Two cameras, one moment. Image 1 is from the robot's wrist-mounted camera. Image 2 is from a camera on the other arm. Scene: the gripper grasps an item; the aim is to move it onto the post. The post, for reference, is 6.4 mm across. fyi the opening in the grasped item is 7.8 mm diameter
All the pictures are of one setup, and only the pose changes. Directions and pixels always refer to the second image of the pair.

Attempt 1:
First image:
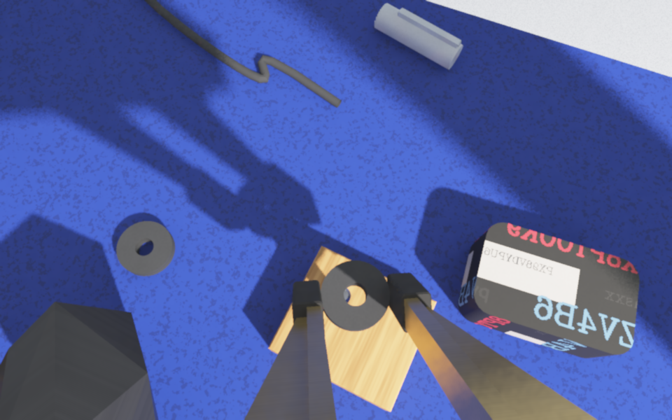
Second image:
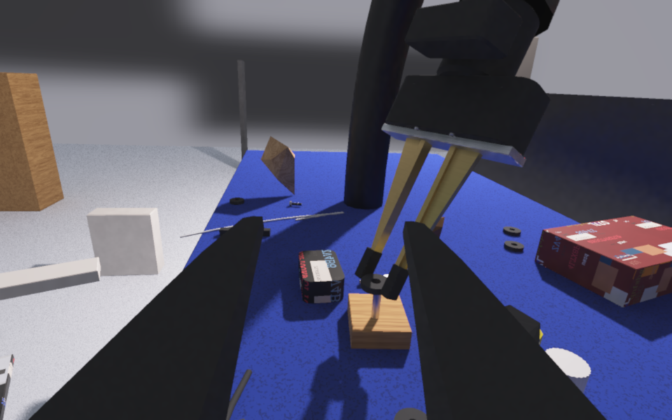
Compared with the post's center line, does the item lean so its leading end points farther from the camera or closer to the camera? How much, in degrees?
0 degrees

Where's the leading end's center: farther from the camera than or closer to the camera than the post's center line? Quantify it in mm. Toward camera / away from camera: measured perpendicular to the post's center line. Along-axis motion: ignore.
Farther, 4 mm

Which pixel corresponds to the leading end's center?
[375, 287]

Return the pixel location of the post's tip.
[377, 290]

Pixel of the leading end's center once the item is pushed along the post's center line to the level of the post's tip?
[375, 287]

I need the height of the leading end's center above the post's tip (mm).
0 mm

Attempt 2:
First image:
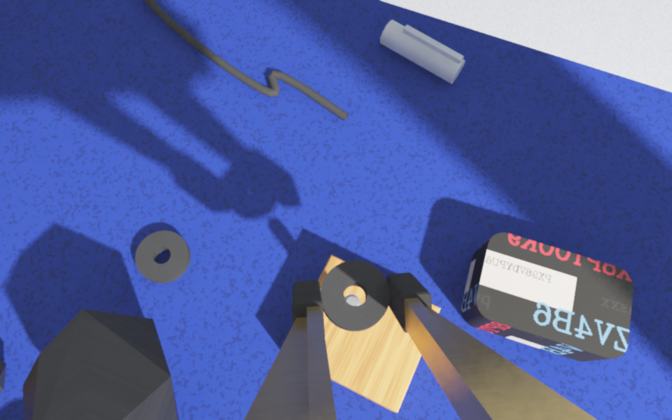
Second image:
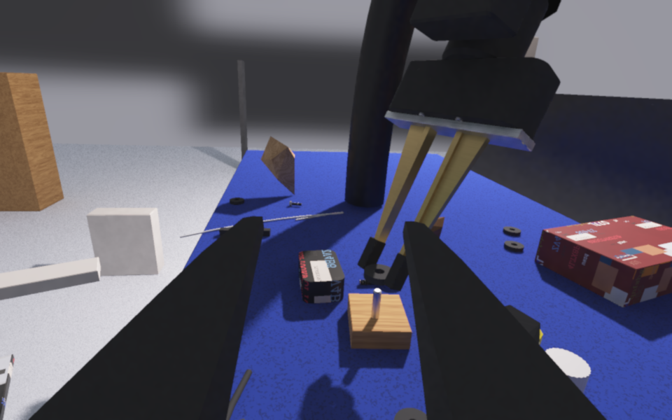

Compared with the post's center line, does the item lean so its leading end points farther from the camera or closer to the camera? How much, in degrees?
0 degrees

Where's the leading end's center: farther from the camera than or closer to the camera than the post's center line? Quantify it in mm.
0 mm

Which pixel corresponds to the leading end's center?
[378, 277]

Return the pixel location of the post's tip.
[377, 290]

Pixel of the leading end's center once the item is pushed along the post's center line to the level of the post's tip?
[377, 290]

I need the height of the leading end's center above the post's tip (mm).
11 mm

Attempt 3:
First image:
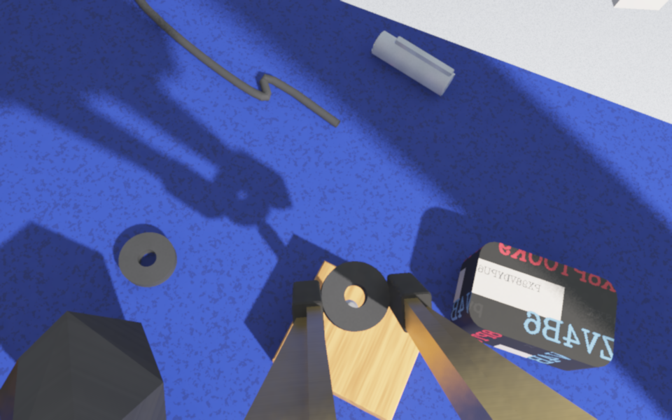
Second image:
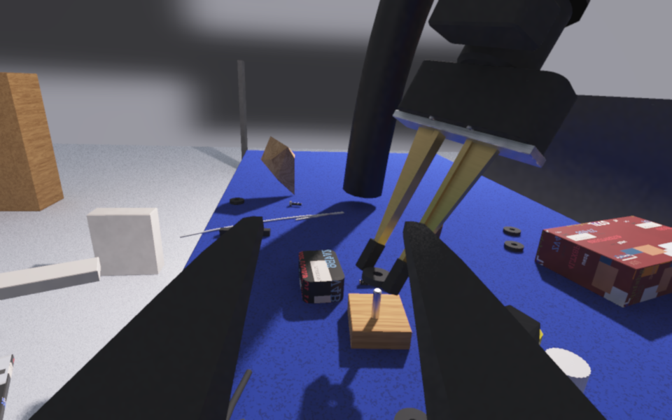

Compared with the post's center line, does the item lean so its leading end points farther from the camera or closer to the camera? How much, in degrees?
Closer, 4 degrees

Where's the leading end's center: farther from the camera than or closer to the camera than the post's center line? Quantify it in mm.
Closer, 1 mm

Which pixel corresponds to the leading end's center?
[376, 280]

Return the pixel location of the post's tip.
[377, 290]

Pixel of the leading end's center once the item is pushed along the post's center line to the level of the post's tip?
[375, 290]

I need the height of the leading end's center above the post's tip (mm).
9 mm

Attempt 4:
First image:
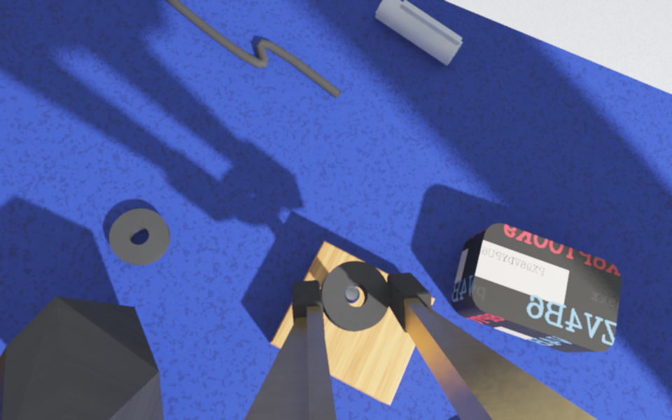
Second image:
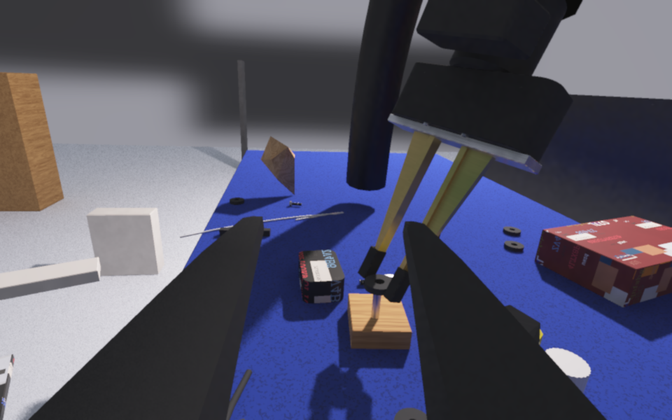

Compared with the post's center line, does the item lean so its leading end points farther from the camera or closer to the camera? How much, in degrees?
Closer, 1 degree

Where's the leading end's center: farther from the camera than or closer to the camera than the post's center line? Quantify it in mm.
Farther, 1 mm

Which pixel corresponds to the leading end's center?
[379, 287]

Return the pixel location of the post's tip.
[377, 290]

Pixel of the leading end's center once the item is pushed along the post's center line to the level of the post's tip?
[378, 289]

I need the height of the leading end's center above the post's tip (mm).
2 mm

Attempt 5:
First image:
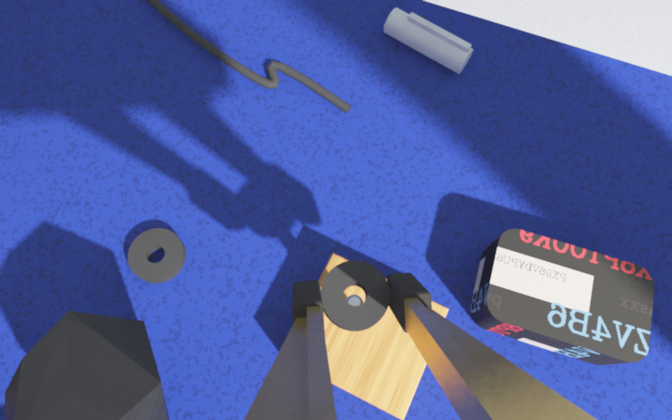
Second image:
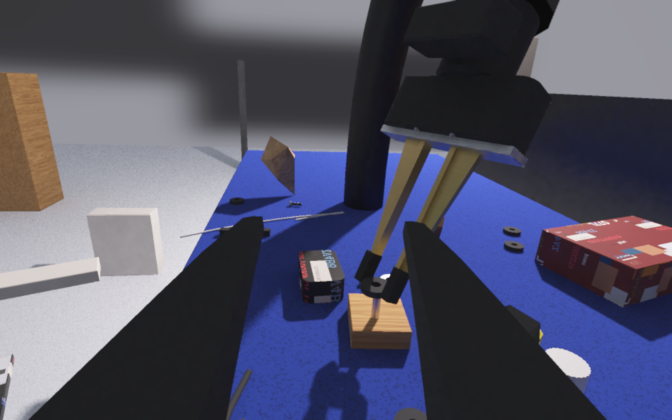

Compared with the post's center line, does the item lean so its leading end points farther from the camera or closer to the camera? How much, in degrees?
Closer, 1 degree

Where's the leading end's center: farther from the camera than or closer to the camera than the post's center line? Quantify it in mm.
Closer, 1 mm

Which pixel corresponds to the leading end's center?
[375, 290]

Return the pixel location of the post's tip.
[377, 290]

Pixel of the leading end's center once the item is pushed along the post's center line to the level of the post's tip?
[375, 290]

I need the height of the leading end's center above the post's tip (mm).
0 mm
